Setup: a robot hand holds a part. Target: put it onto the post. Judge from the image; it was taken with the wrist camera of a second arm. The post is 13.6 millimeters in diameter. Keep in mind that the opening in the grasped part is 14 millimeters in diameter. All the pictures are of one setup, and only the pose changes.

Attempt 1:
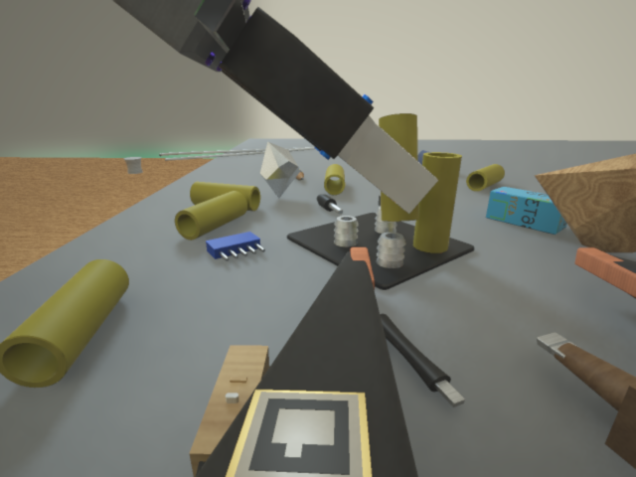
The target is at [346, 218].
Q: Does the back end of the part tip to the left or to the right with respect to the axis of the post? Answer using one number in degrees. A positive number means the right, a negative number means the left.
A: -5
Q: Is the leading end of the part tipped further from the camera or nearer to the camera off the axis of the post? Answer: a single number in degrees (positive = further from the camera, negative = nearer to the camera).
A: -15
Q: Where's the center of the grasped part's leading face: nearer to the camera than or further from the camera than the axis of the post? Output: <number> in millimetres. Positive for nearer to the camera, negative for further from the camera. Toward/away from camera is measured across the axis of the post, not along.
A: 13

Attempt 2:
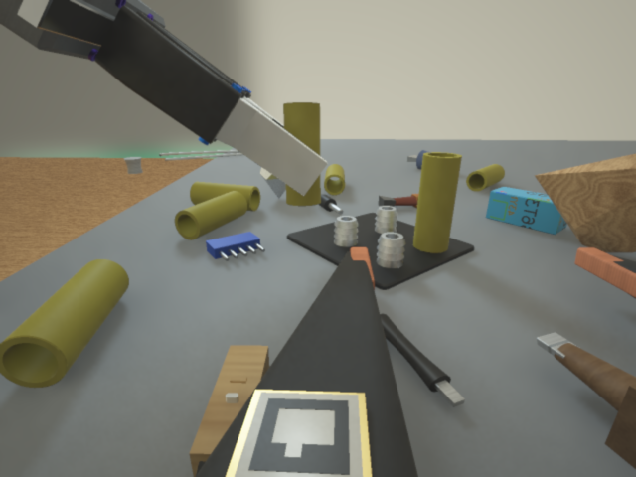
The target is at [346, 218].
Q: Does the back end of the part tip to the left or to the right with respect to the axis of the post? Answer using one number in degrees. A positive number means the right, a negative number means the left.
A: -1
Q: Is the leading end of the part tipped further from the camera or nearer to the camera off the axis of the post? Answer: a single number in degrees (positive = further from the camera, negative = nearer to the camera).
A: -6
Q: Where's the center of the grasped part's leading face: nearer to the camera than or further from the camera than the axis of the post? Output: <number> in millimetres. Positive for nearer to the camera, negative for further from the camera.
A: 3

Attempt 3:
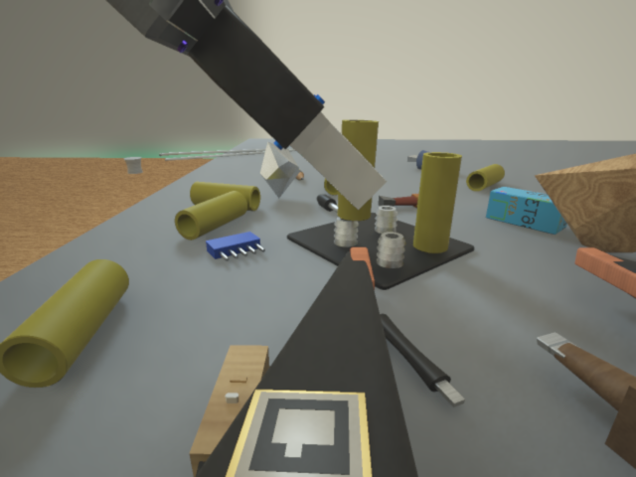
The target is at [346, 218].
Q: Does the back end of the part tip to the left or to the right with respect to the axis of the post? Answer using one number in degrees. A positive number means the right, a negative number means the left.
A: 1
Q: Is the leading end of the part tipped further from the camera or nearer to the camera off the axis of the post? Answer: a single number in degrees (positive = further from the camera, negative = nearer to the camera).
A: 0
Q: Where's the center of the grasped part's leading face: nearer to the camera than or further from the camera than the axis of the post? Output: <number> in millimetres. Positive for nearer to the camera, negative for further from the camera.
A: -1

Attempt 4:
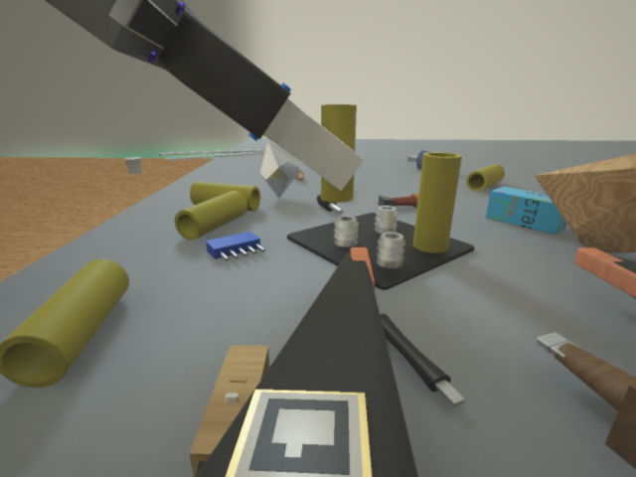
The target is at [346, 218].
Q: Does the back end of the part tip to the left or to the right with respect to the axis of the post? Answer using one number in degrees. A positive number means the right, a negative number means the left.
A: 0
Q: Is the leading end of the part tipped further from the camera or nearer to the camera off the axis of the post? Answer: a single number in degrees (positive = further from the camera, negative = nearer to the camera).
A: -2
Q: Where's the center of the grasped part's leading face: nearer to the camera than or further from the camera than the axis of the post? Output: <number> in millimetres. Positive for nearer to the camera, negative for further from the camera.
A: -9

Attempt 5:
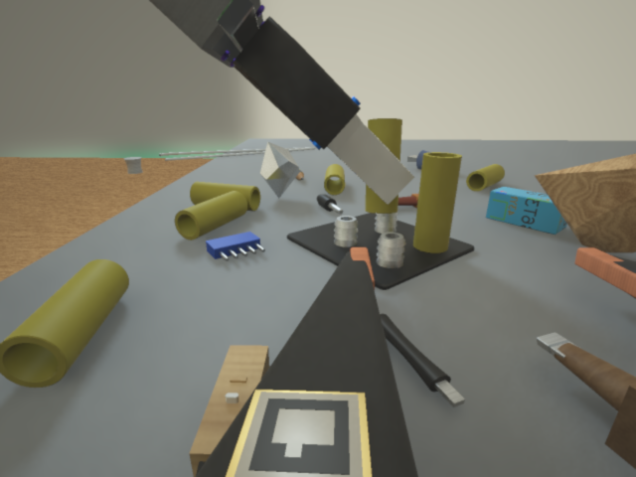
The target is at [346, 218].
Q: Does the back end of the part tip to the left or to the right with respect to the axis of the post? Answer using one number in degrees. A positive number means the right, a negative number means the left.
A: -1
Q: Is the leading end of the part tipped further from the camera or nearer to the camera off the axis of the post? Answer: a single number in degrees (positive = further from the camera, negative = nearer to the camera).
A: -10
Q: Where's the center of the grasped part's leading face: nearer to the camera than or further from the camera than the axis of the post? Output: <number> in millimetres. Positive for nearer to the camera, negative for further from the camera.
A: -11

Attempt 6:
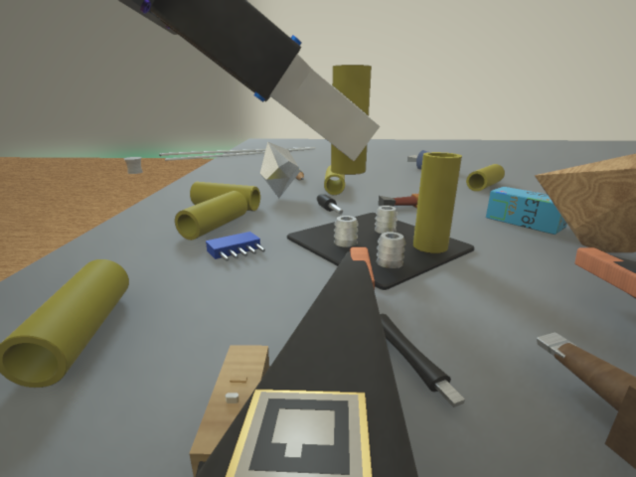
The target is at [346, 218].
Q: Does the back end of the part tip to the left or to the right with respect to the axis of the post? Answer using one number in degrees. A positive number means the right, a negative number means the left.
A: 0
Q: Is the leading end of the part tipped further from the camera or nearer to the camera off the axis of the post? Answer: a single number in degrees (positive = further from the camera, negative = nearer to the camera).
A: 0
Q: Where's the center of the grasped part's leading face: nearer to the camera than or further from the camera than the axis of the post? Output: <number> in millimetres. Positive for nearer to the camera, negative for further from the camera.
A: 0

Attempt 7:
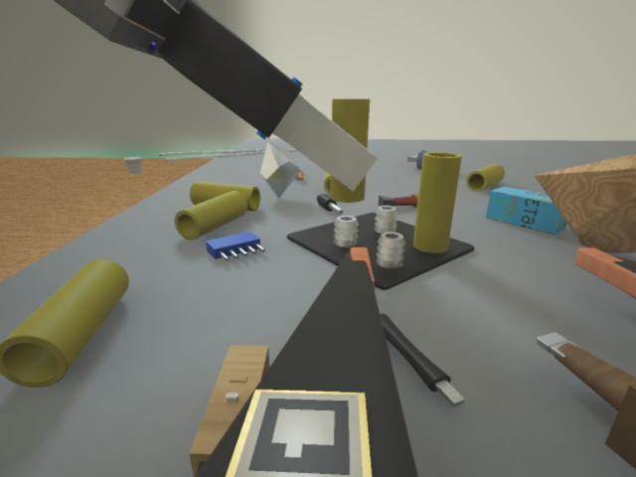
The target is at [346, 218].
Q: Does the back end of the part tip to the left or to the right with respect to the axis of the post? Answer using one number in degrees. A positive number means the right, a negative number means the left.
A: 0
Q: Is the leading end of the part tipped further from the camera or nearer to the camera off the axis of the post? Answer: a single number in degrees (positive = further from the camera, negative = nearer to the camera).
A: 0

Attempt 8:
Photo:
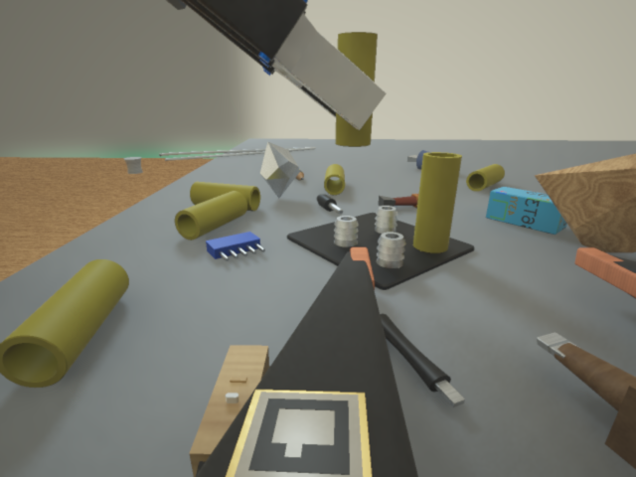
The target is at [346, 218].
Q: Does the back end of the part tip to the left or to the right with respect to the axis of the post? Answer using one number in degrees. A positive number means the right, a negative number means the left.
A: 0
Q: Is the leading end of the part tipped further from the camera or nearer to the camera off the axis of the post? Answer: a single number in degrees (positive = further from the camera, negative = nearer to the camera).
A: 2
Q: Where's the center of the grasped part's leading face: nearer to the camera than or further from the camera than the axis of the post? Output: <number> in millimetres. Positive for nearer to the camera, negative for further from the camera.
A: -4
